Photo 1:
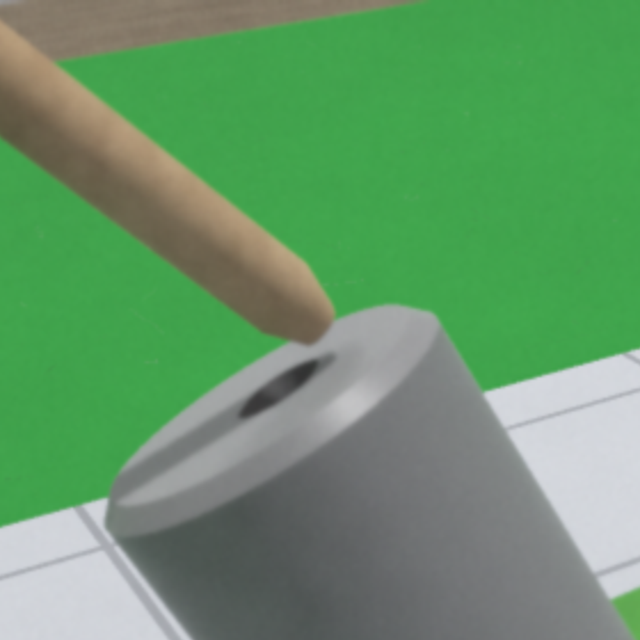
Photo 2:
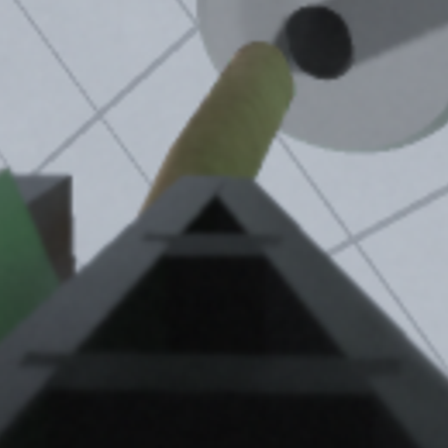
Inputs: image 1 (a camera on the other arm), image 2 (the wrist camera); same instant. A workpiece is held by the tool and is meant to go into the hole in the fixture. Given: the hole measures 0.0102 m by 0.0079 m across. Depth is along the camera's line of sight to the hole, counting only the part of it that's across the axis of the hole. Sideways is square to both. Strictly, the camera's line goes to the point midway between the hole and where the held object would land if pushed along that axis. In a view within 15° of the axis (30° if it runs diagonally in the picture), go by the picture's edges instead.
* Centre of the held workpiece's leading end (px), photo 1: (319, 324)
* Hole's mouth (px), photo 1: (278, 388)
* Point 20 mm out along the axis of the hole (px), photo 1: (148, 196)
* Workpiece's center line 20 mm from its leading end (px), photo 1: (134, 182)
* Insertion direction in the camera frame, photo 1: [0.46, 0.78, 0.42]
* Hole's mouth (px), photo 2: (320, 43)
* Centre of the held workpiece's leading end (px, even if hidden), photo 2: (267, 70)
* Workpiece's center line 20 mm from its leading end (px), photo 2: (243, 113)
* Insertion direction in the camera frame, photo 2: [0.22, -0.48, 0.85]
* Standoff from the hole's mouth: 3.2 mm
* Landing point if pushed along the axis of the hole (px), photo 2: (275, 57)
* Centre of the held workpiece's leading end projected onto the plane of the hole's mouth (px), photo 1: (338, 353)

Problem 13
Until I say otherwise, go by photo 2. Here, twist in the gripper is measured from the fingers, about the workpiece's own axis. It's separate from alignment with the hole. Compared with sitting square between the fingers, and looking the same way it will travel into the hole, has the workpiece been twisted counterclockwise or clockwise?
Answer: counterclockwise

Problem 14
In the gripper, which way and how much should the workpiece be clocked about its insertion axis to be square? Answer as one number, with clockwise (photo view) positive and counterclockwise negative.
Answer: 20.4°

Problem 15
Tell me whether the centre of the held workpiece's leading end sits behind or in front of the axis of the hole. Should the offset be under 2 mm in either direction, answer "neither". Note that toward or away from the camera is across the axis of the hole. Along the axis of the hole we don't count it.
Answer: Behind

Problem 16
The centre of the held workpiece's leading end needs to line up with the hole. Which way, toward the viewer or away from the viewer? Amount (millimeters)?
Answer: 5.0 mm toward

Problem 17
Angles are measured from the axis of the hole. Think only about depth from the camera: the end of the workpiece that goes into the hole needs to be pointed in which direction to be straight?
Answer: Toward the camera

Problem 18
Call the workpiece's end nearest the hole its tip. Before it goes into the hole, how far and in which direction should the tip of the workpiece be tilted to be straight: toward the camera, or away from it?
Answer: 20.9° toward the camera

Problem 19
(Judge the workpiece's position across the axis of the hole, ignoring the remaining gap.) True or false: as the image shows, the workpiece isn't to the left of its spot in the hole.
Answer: False

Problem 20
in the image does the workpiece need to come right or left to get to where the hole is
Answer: right

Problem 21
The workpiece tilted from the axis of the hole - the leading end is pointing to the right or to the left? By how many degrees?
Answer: 0.7° left

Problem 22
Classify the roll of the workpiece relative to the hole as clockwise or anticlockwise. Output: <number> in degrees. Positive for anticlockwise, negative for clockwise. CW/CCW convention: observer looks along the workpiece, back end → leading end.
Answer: +12.9

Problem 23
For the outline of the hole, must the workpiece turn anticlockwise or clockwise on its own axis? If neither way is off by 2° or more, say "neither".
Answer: Clockwise
